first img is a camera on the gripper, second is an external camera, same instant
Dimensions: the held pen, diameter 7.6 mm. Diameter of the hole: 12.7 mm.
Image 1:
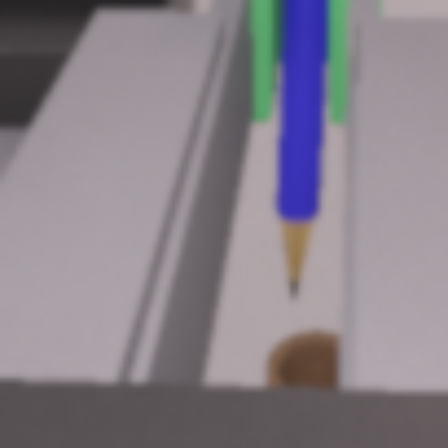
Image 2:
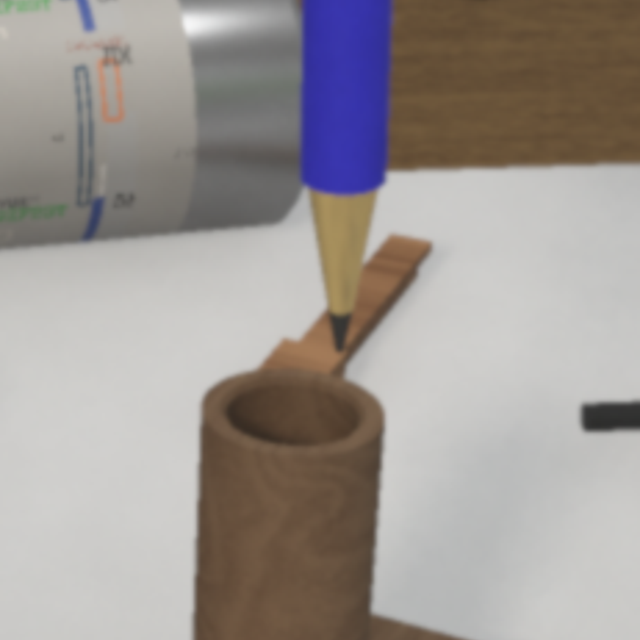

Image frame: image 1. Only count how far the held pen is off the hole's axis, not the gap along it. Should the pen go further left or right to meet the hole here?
right

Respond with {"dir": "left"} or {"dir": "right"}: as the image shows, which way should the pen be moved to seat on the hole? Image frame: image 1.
{"dir": "right"}

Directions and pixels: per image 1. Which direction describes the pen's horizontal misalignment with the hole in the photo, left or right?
Left

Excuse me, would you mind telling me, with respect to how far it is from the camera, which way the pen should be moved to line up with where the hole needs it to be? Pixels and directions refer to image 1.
Nearer the camera

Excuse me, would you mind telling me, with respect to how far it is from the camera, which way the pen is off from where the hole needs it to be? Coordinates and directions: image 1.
Too far from the camera

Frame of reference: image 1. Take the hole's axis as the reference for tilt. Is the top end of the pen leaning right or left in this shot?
Right.

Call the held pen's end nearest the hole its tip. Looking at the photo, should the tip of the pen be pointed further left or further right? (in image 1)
It should be pointed further right.

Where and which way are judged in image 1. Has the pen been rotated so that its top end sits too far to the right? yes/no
yes
